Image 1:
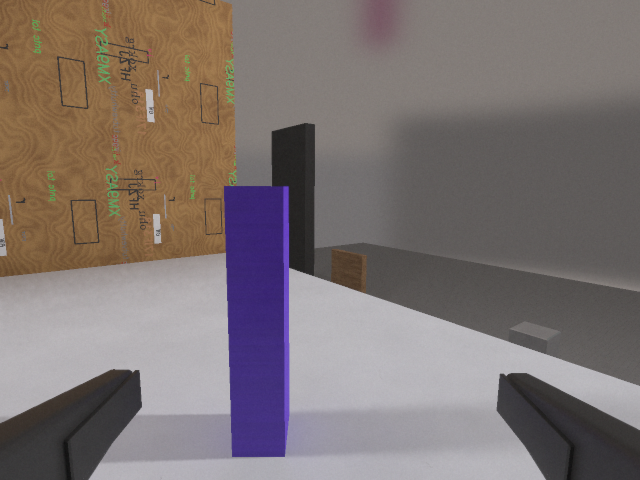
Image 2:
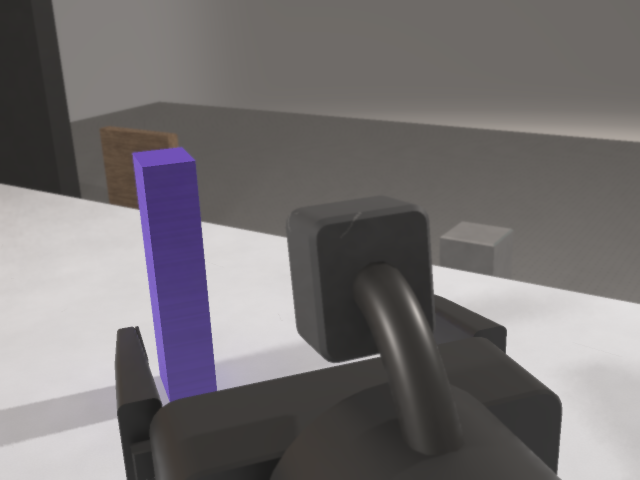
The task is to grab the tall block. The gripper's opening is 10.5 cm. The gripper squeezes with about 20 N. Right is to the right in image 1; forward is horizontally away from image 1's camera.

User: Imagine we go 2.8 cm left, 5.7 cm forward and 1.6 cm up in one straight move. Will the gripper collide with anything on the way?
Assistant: No
